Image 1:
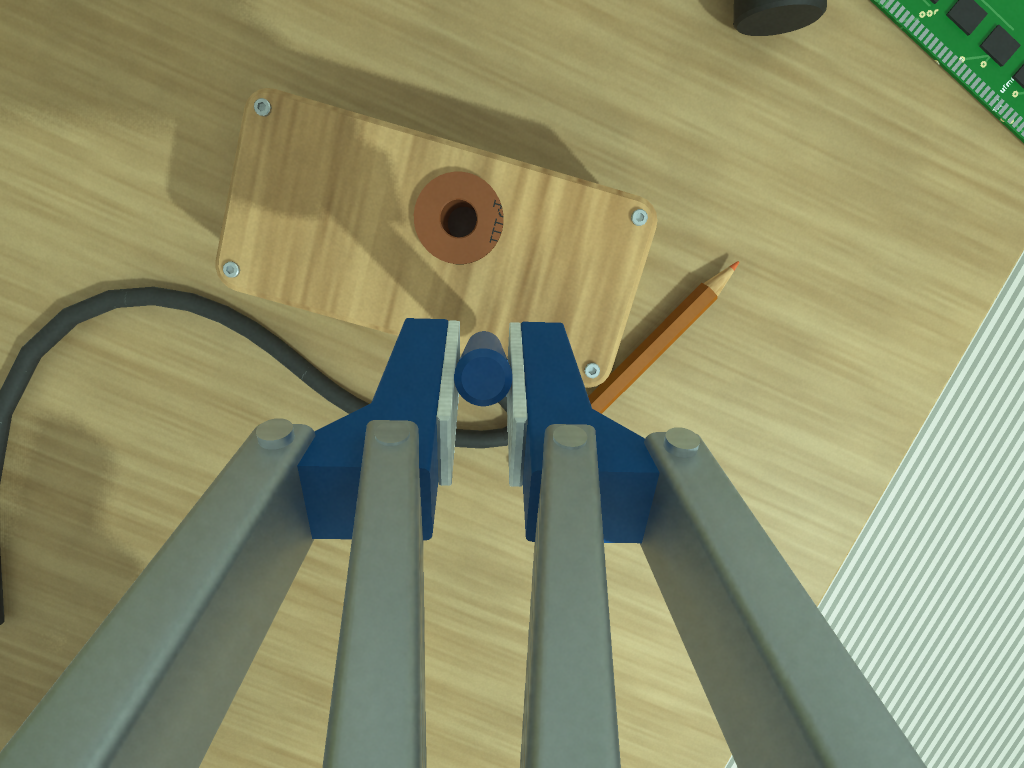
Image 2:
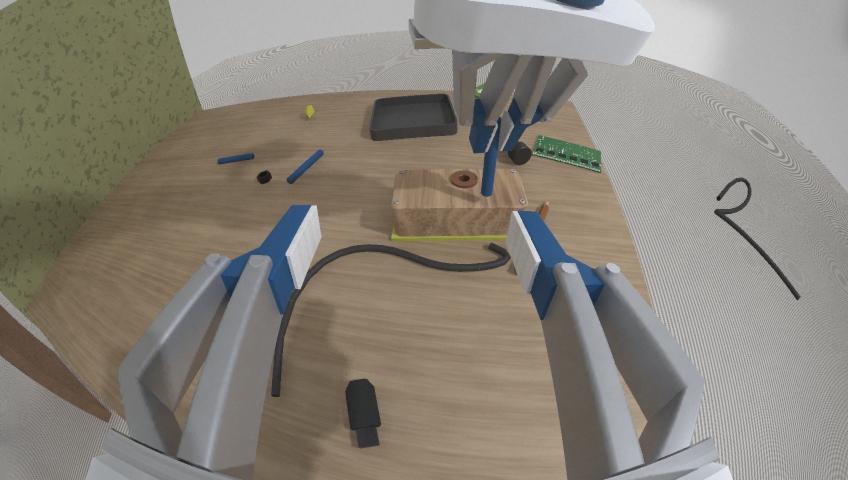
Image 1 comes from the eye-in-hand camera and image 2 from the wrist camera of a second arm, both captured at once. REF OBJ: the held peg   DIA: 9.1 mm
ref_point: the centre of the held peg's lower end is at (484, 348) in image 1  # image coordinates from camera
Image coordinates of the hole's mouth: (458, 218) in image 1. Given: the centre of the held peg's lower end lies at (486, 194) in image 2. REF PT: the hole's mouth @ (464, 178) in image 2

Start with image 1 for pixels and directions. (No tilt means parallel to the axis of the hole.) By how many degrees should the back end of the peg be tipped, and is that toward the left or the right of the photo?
3°, toward the left.
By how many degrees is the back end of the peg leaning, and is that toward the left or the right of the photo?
3°, toward the right.
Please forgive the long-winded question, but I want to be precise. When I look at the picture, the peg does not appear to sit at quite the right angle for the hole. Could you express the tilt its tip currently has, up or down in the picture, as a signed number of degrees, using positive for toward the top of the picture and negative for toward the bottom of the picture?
-3°
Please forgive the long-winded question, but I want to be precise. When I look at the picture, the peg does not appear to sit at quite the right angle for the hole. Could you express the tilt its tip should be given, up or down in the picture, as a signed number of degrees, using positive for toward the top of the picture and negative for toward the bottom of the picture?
+3°
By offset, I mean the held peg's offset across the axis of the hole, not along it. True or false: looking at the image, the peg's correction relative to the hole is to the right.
False
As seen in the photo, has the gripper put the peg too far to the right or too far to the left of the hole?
It has put it too far to the right.
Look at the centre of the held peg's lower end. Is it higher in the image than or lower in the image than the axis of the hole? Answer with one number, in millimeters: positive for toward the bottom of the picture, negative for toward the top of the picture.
33
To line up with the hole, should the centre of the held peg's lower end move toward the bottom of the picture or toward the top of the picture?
up
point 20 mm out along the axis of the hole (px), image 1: (450, 210)
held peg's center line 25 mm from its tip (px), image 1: (483, 356)
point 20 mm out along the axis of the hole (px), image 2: (464, 158)
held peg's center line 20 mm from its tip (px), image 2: (488, 172)
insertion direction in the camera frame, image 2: [0.04, 0.68, 0.73]
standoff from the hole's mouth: 6 mm
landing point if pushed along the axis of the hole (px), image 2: (485, 200)
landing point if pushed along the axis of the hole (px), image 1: (485, 345)
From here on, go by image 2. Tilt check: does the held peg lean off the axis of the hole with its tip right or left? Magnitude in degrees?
left, 1 degree
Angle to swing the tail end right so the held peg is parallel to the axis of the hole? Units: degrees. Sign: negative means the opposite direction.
-1
